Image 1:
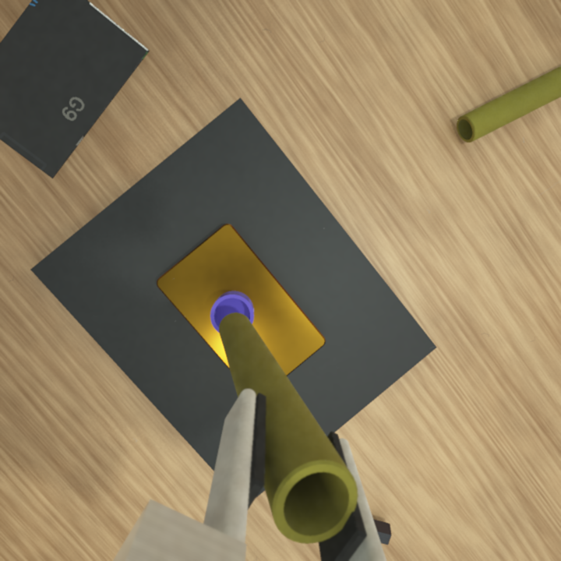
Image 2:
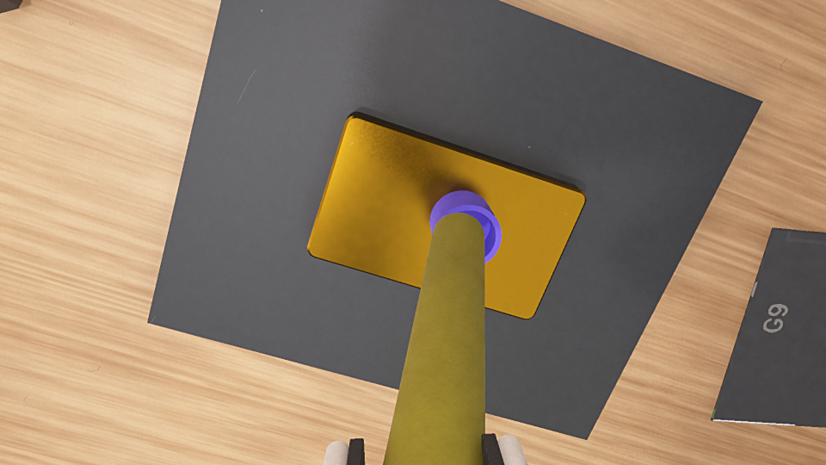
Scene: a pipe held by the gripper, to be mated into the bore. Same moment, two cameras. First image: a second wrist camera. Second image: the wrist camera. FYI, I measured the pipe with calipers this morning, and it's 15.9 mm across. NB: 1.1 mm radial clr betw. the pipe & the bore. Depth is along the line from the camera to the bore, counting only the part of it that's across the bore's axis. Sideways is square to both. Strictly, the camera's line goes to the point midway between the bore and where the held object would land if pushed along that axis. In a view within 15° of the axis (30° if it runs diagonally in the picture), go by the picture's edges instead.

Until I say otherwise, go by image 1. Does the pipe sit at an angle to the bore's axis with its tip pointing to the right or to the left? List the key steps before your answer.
Tip at [235, 328]
50 mm back along its center line: [251, 362]
If it were straight, that would be at [229, 356]
The difference has a component of 21.6 px to the right
At about 2.8 px/mm, that's 21.6 / 2.8 = 7.7 mm
Its rear end leans asin(7.7 / 50) = 9° that way, so its tip points to the left
Final answer: left
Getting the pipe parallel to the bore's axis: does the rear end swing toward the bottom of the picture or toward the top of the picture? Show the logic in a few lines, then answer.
Tip at [235, 328]
50 mm back along its center line: [251, 362]
If it were straight, that would be at [229, 356]
The difference has a component of 7.4 px toward the bottom of the picture
At about 2.74 px/mm, that's 7.4 / 2.74 = 2.7 mm
Its rear end leans asin(2.7 / 50) = 3° that way, so its tip points toward the top of the picture
Final answer: up
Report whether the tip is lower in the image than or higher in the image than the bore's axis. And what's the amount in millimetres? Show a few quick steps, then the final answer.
Tip at [235, 328], bore at [232, 315]
Gap along the axis ≈ 8.2 mm
Pushed straight in, it lands at [235, 325]
Its miss has a component of 9.5 px toward the bottom of the picture
Scale that way ≈ 1.96 px/mm
Offset = 9.5 / 1.96 = 4.8 mm
Final answer: lower, 4.8 mm
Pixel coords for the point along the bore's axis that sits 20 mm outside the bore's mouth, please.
[230, 323]
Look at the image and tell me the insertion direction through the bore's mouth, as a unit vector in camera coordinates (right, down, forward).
[-0.08, -0.08, 0.99]
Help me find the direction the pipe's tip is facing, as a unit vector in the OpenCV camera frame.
[-0.23, -0.13, 0.97]
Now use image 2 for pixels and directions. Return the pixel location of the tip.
[458, 237]
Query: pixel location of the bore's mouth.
[467, 237]
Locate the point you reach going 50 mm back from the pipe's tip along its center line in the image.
[450, 317]
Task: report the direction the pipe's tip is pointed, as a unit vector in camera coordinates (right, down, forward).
[0.11, -0.36, 0.93]
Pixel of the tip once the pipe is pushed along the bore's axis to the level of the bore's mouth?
[455, 228]
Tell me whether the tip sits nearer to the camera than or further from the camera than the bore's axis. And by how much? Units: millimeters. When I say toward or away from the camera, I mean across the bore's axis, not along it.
nearer, 4.5 mm
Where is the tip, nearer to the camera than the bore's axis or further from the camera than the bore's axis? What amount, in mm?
nearer, 4.5 mm
